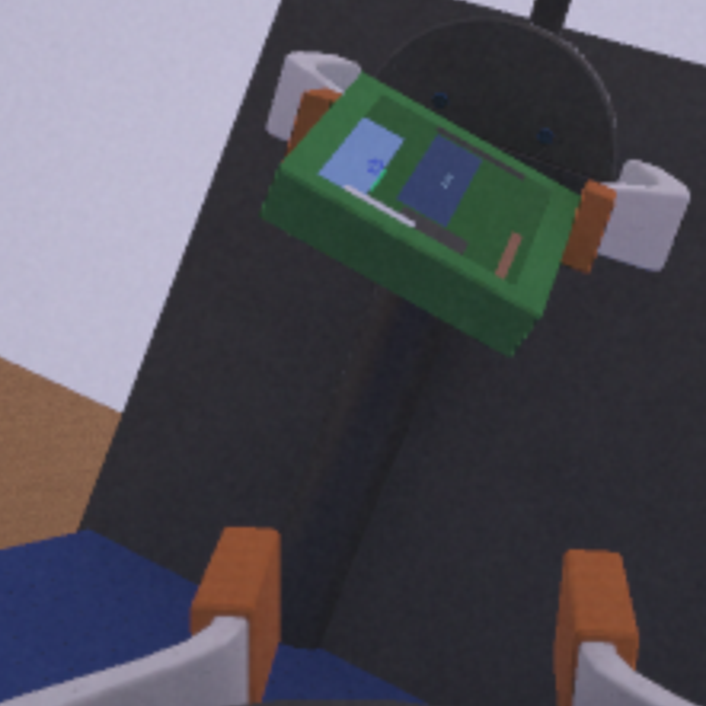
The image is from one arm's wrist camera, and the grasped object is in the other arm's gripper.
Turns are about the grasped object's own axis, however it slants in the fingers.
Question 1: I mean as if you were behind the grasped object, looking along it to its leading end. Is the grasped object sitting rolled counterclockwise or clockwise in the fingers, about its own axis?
counterclockwise
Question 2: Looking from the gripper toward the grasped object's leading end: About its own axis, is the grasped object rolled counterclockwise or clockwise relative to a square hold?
counterclockwise
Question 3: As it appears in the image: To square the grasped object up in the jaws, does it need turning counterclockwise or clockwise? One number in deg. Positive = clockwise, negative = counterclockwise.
-12
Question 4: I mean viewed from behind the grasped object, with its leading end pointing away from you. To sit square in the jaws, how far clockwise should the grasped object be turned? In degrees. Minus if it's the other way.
12
